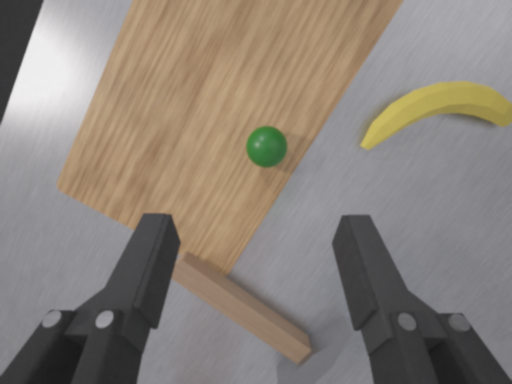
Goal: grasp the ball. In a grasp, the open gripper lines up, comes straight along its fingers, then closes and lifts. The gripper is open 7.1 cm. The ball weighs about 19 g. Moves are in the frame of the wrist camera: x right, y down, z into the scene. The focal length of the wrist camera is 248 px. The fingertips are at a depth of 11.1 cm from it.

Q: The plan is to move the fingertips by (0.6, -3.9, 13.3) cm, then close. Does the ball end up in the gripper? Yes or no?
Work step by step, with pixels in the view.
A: Open fingertips: (226, 169) and (298, 169)
Their height above the table: 1.3 cm
Way in: clear.
The fingers overlap it by 1.0 cm from their tips.
They only catch its edge, so the first finger pushes it aside.
Answer: No

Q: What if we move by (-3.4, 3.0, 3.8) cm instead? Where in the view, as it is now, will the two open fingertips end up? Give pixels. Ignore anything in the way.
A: (140, 268) and (258, 269)

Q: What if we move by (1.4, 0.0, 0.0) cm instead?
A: (207, 228) and (366, 229)

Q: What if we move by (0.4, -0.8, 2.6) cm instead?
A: (199, 207) and (328, 208)

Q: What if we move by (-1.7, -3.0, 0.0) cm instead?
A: (138, 161) and (297, 162)
